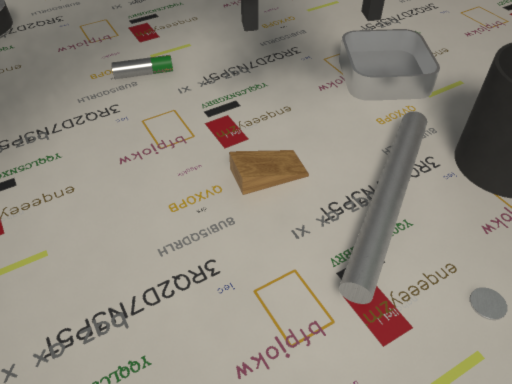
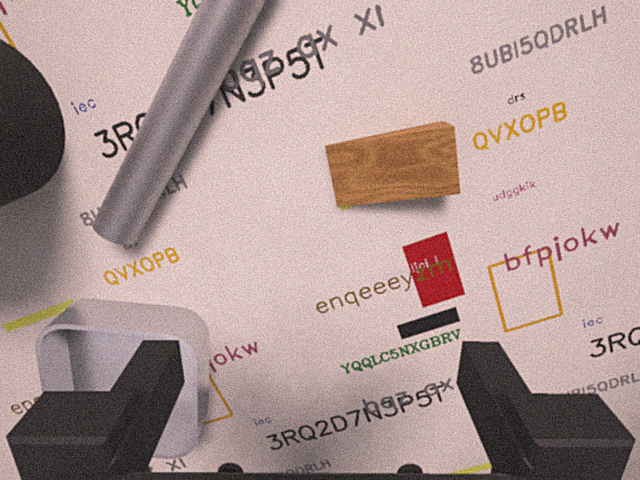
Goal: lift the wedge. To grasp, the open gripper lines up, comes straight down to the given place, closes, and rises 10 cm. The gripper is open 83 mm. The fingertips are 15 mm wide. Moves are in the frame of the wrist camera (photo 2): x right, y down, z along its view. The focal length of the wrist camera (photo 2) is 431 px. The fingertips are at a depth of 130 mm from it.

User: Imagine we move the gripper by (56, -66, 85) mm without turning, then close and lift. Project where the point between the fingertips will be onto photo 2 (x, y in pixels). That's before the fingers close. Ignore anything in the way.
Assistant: (431, 179)

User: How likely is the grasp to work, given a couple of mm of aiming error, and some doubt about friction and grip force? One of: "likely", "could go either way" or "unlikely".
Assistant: unlikely

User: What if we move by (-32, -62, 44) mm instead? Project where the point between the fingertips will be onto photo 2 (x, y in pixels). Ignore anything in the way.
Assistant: (240, 175)

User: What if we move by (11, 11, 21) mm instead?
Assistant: (351, 375)

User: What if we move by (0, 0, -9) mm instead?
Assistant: (320, 367)

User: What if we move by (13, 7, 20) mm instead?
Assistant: (358, 364)

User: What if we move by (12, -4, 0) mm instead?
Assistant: (360, 345)

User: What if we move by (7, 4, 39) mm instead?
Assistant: (337, 341)

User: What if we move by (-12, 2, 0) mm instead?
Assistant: (282, 365)

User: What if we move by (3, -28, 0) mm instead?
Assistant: (329, 266)
